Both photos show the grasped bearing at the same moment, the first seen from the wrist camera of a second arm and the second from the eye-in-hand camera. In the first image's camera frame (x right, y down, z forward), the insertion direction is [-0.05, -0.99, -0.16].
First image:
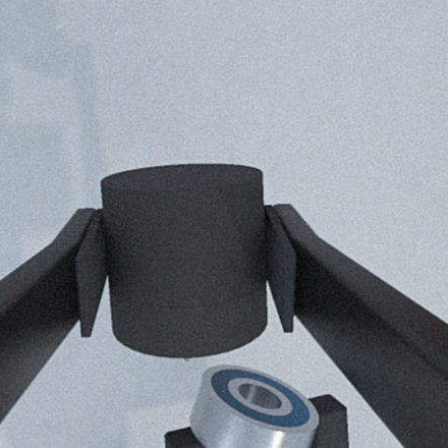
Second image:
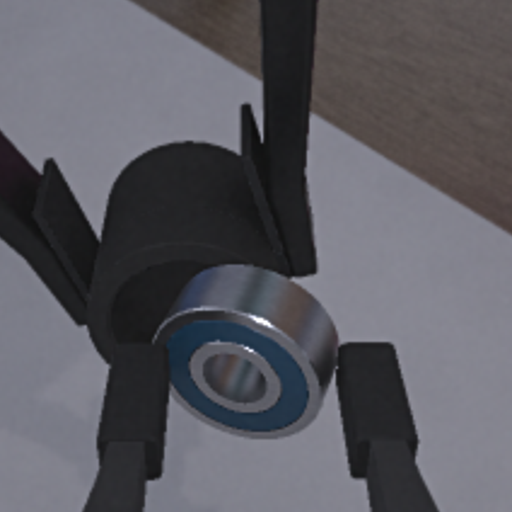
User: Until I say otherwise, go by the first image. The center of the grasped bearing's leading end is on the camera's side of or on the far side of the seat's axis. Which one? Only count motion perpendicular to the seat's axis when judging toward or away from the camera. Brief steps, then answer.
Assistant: The first image: leading end at x=259, y=395, seat at x=190, y=321
The second image: leading end at x=255, y=334, seat at x=185, y=326
Let g be the gap along the axis, d the offset away from the first image's camera, and s the offset to the right in the first image
s ≈ 16.7 mm
In the first image it looks 18.7 mm out along the axis: 0.92 g - 0.4 d + 0.02 s = 18.7
In the second image it looks 0.7 mm out along the axis: 0.65 g + 0.69 d - 0.32 s = 0.7
Solving: g = 16.9 mm, d = -7.1 mm
=> Camera's side
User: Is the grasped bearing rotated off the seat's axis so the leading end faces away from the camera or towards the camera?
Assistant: Away
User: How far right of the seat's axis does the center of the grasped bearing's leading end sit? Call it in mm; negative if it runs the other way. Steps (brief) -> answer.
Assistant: Leading end at x=259, y=395, seat at x=190, y=321
Gap along the axis ≈ 16.9 mm
Pushed straight in, it lands at x=257, y=331
Its miss has a component of 66.9 px right
Scale that way ≈ 4.0 px/mm
Offset = 66.9 / 4.0 = 16.7 mm
=> 16.7
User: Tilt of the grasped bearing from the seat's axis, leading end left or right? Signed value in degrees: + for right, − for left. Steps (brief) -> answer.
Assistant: Leading end at x=259, y=395
10 mm back along its center line: x=247, y=432
If it were straight, that would be at x=261, y=432
The difference has a component of 13.4 px left
At about 4.01 px/mm, that's 13.4 / 4.01 = 3.3 mm
Its rear end leans asin(3.3 / 10) = 19° that way, so its leading end points right
=> 19
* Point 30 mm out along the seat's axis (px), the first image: x=196, y=428
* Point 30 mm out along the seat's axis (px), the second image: x=179, y=438
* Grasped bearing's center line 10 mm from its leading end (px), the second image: x=236, y=374
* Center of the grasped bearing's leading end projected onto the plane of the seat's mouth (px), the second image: x=253, y=275
